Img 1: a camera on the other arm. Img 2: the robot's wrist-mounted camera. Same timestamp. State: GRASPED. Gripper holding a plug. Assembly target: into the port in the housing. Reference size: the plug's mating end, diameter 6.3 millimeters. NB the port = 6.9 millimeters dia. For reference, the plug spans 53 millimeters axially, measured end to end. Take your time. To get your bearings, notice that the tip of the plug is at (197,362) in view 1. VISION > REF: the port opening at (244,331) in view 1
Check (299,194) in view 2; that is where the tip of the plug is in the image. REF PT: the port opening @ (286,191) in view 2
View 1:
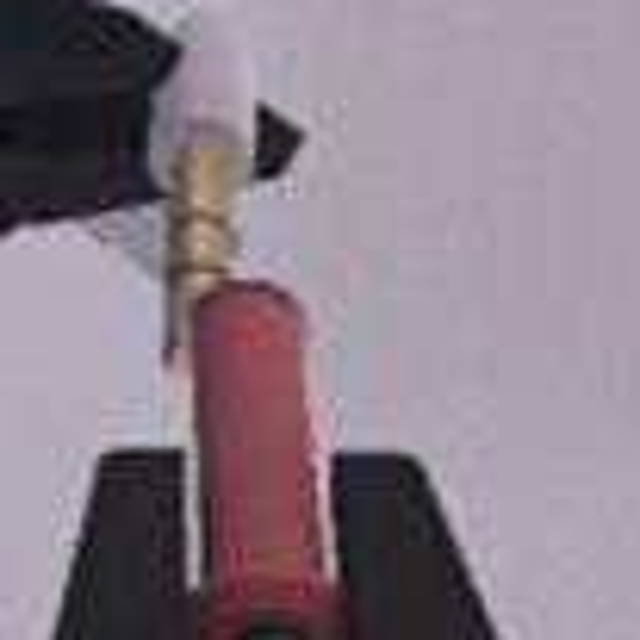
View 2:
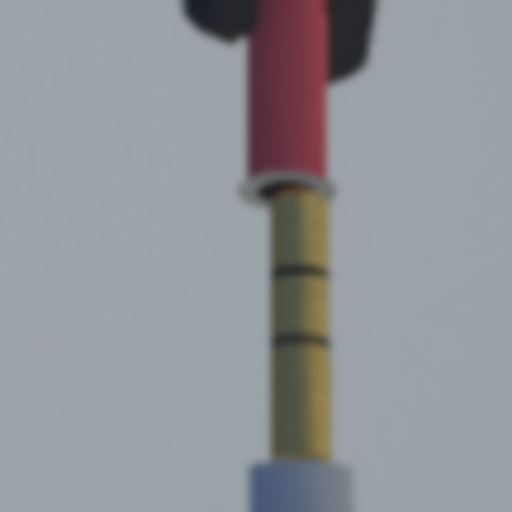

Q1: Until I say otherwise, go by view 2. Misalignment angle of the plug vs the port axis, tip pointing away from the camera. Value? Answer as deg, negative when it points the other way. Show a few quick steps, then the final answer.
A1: If it were straight, the plug would be seen about 67° from end-on
It's seen about 70° from end-on
Its rear end leans 70 - 67 = 3° further from the camera, so its tip points nearer to the camera
Answer: -3
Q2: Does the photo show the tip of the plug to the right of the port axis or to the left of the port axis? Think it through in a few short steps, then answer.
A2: Tip at (299,194), port at (286,191)
Gap along the axis ≈ 3.5 mm
Pushed straight in, it lands at (298,165)
Its miss has a component of 12.4 px to the right
Scale that way ≈ 8.93 px/mm
Offset = 12.4 / 8.93 = 1.4 mm
Answer: Right
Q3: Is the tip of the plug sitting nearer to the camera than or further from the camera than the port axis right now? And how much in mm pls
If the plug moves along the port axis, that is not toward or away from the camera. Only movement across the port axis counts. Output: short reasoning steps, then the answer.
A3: View 2: tip at (299,194), port at (286,191)
View 1: tip at (197,362), port at (244,331)
Let g be the gap along the axis, d the offset away from view 2's camera, and s the offset to the right in view 2
s ≈ 1.4 mm
In view 2 it looks 0.3 mm out along the axis: 0.92 g + 0.39 d = 0.3
In view 1 it looks -4.5 mm across the axis (right is positive): 0.73 d + 0.68 s = -4.5
Solving: g = 3.5 mm, d = -7.5 mm
Answer: 7.5 mm nearer
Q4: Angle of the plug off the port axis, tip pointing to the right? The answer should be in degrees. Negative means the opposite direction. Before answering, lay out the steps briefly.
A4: Tip at (299,194)
30 mm back along its center line: (301,469)
If it were straight, that would be at (300,465)
The difference has a component of 1.0 px to the right
At about 9.86 px/mm, that's 1.0 / 9.86 = 0.1 mm
Its rear end leans asin(0.1 / 30) = 0° that way
Answer: 0
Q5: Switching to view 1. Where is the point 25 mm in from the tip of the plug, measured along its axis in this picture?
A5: (201,191)
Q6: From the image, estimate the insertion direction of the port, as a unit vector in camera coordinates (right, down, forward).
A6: [-0.05, 0.48, -0.88]
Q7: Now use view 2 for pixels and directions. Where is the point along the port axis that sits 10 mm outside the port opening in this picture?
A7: (286,273)
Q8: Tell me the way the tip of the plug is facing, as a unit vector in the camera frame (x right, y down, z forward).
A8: [0.04, -0.93, 0.35]
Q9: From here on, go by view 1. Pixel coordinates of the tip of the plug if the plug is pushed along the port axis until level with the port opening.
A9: (198,388)
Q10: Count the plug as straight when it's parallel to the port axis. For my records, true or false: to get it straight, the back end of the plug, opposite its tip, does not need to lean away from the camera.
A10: False
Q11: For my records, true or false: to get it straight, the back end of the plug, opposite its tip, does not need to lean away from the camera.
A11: False
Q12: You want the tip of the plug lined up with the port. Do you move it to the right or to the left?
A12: Right
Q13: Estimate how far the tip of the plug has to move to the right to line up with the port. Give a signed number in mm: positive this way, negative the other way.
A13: 4.3
